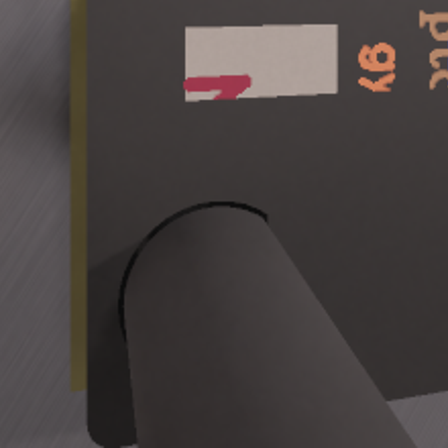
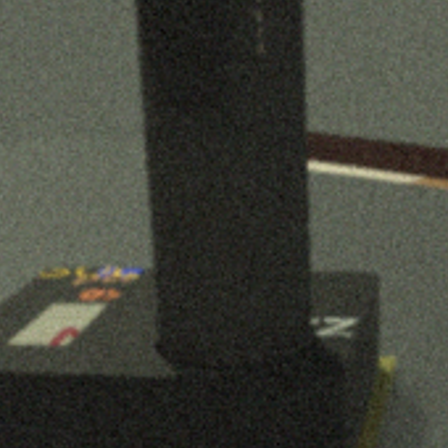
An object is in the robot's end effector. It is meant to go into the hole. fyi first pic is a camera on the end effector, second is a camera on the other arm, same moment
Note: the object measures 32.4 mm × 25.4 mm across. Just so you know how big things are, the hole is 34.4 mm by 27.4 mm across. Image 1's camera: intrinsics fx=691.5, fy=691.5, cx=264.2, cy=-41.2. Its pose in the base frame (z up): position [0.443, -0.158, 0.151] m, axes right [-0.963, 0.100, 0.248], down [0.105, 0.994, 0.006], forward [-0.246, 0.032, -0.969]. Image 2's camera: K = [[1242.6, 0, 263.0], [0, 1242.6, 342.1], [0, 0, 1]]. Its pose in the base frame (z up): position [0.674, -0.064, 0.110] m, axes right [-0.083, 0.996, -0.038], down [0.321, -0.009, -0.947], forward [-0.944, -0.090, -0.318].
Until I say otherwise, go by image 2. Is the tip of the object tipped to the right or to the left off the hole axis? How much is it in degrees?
right, 0.1°
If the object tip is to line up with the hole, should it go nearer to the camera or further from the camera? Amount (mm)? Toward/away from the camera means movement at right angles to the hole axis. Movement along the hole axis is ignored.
0.0 mm
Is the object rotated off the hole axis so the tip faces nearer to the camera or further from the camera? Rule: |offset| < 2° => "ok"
ok
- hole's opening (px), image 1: (213, 294)
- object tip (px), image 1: (214, 295)
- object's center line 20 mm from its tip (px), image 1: (237, 357)
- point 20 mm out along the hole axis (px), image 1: (236, 356)
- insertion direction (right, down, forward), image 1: [-0.25, -0.01, 0.97]
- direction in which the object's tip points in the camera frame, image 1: [-0.25, 0.00, 0.97]
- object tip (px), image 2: (236, 340)
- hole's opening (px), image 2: (235, 341)
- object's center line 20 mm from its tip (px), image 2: (231, 248)
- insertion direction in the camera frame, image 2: [0.04, 0.95, 0.32]
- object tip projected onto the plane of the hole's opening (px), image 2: (236, 341)
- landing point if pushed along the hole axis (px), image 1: (213, 295)
